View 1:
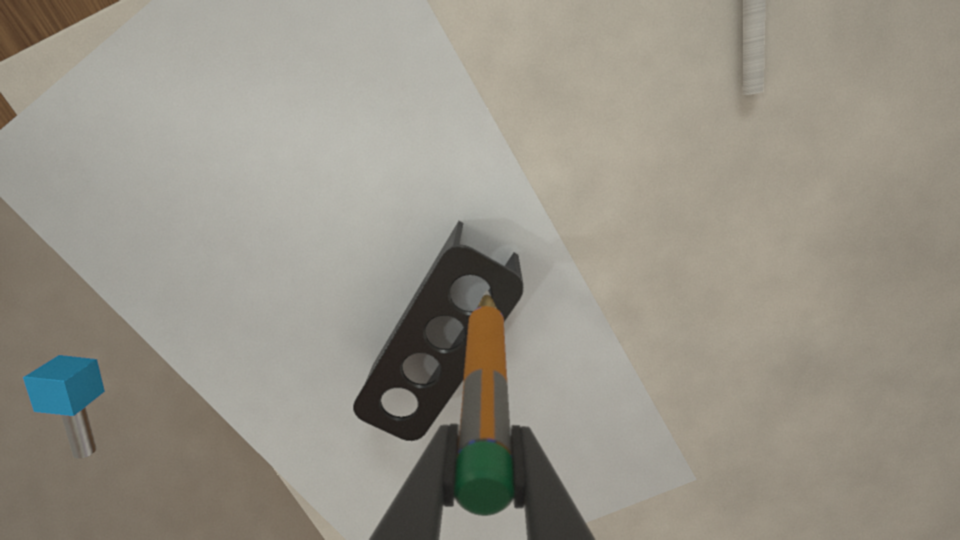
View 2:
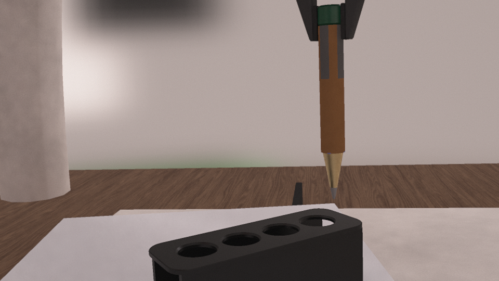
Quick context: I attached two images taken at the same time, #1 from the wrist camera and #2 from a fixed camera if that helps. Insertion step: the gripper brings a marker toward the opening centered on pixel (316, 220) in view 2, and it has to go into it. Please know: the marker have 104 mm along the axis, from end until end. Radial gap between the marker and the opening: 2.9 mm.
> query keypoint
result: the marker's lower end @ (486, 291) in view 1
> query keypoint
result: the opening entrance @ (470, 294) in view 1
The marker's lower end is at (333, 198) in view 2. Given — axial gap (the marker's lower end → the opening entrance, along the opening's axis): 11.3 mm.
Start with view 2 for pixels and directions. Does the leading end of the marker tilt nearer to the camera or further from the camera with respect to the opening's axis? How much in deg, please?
0.0 degrees

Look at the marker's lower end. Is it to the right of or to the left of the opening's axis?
right

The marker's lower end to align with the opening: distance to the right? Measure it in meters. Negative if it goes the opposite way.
-0.009

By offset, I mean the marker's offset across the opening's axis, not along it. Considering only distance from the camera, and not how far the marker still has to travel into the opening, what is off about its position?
It is too far from the camera
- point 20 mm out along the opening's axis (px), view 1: (468, 315)
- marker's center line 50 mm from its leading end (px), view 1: (485, 356)
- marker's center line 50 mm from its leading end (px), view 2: (332, 108)
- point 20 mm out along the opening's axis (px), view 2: (316, 185)
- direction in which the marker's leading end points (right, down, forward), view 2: [0.04, 0.99, 0.15]
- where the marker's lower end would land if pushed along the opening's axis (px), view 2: (334, 218)
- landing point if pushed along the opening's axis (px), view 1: (487, 281)

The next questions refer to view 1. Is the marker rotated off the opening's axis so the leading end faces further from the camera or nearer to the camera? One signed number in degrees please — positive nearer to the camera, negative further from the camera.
0.0
